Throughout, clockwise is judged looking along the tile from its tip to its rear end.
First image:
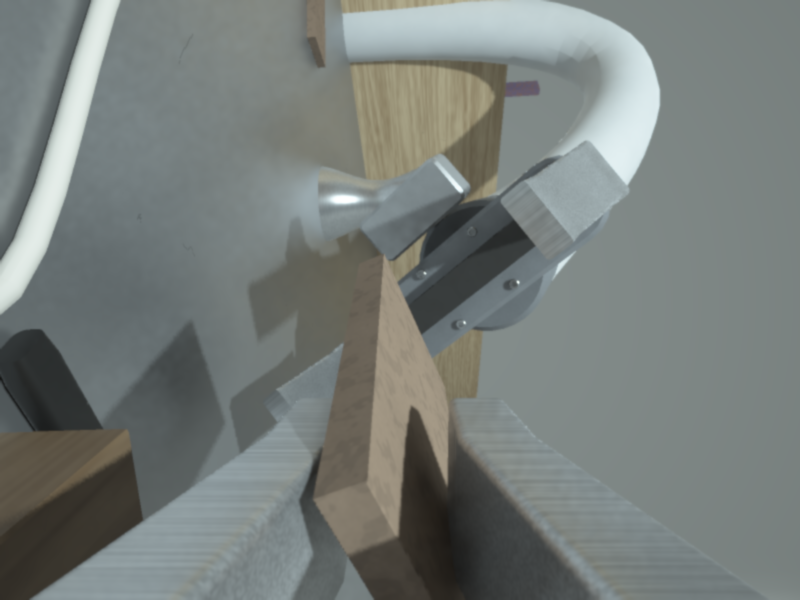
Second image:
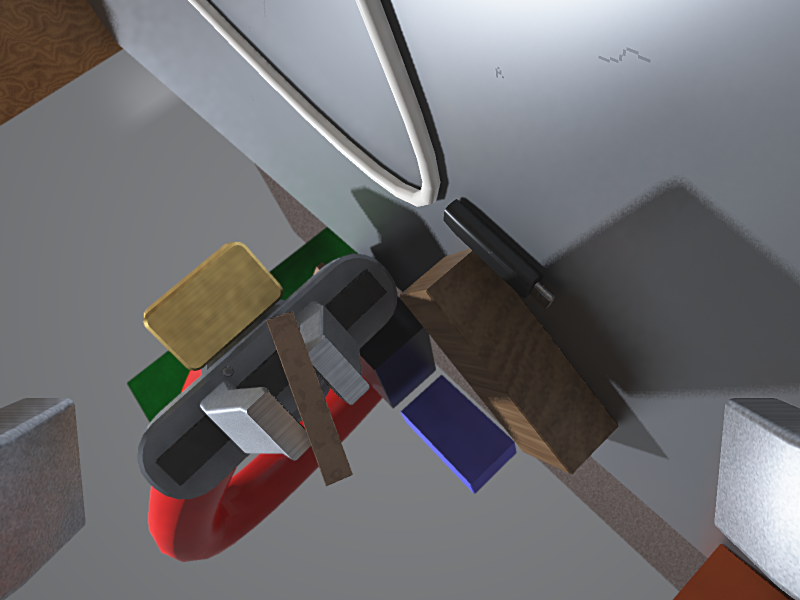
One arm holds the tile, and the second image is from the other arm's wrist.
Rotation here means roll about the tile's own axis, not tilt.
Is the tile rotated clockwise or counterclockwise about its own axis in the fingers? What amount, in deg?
clockwise, 23°
